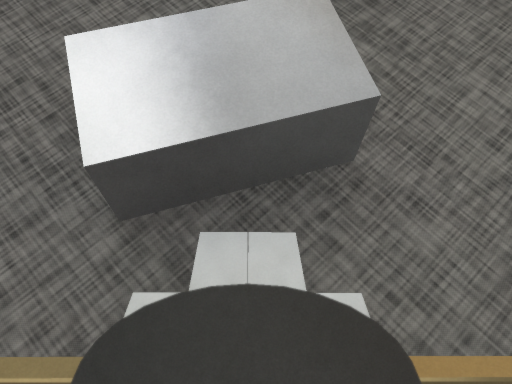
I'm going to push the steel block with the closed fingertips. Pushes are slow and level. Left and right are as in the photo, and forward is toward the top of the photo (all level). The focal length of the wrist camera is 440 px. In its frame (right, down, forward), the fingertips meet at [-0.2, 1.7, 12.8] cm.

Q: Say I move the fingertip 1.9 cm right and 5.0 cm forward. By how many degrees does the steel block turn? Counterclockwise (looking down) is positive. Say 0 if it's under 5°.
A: 27

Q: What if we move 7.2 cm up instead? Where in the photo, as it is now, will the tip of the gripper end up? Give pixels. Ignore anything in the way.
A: [248, 83]

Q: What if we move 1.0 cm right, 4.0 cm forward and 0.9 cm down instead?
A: [276, 151]

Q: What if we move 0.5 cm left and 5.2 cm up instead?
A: [218, 157]

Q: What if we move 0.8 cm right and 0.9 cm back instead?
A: [276, 280]

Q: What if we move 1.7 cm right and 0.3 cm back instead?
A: [307, 262]
